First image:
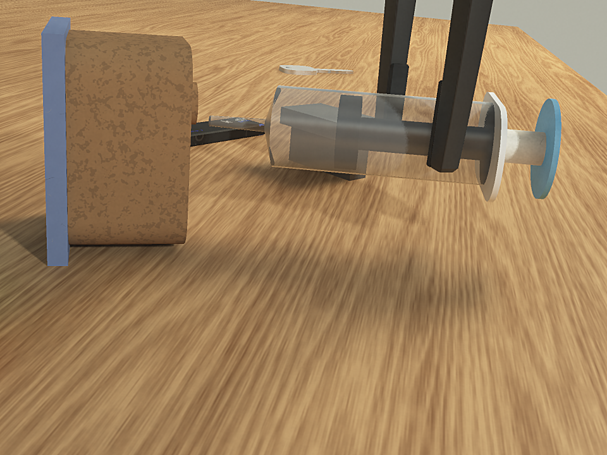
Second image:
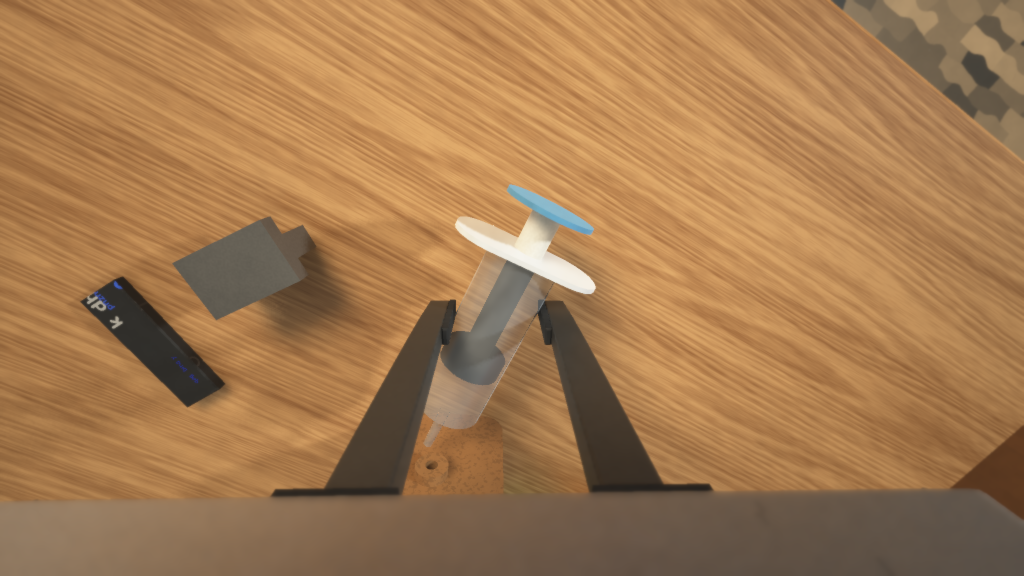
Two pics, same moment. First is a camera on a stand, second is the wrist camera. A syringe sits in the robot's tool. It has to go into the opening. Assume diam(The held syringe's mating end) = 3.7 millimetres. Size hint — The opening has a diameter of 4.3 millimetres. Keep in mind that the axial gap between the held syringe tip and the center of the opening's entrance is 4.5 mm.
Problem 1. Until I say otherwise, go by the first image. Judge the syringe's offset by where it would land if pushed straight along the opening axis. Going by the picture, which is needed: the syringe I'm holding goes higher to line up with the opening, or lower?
higher
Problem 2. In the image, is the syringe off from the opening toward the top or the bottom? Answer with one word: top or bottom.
bottom
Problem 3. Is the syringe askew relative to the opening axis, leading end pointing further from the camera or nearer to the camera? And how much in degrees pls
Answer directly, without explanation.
further, 20°
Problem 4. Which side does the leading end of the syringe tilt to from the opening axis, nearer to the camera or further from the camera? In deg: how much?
further, 20°
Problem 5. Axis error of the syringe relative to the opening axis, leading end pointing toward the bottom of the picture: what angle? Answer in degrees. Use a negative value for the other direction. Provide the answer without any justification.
-3
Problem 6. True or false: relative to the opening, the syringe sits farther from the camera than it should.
True
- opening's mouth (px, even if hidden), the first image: [195, 103]
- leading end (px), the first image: [209, 120]
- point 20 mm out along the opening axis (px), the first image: [266, 106]
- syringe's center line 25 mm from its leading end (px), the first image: [296, 128]
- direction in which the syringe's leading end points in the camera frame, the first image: [-0.99, -0.10, 0.08]
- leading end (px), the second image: [427, 443]
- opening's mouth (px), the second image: [431, 465]
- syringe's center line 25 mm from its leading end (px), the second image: [455, 390]
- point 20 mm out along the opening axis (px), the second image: [434, 417]
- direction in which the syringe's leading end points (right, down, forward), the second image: [-0.44, 0.84, 0.31]
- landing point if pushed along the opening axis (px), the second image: [427, 453]
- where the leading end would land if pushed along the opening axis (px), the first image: [194, 120]
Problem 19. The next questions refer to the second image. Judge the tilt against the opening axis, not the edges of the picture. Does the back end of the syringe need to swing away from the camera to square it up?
Yes
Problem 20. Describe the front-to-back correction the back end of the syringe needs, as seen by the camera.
Leaning away from the camera
